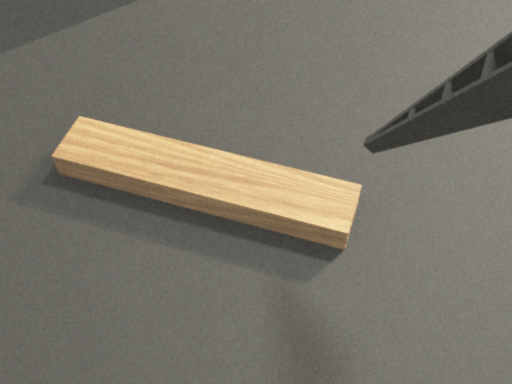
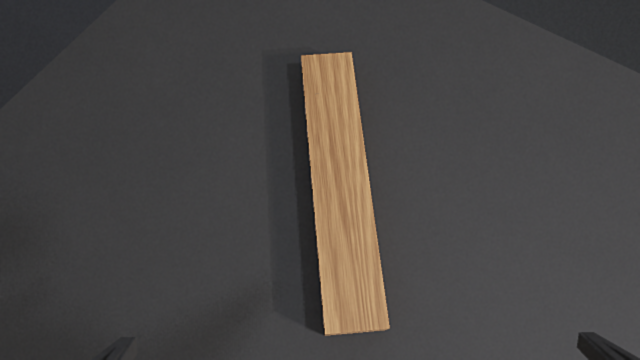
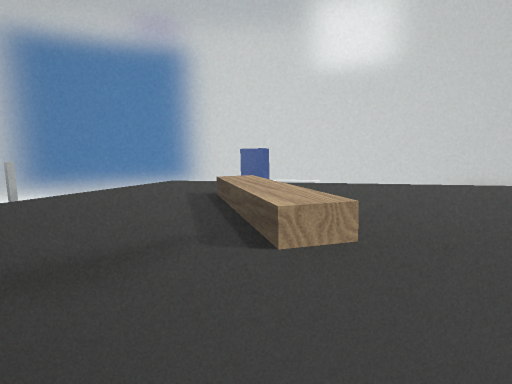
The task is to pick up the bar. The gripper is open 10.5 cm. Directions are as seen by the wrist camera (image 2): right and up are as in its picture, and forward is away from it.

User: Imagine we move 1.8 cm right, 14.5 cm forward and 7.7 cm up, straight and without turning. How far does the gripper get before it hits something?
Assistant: All the way

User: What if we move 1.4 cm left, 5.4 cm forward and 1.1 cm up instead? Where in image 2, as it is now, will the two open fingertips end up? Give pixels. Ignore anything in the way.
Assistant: (160, 257) and (451, 254)
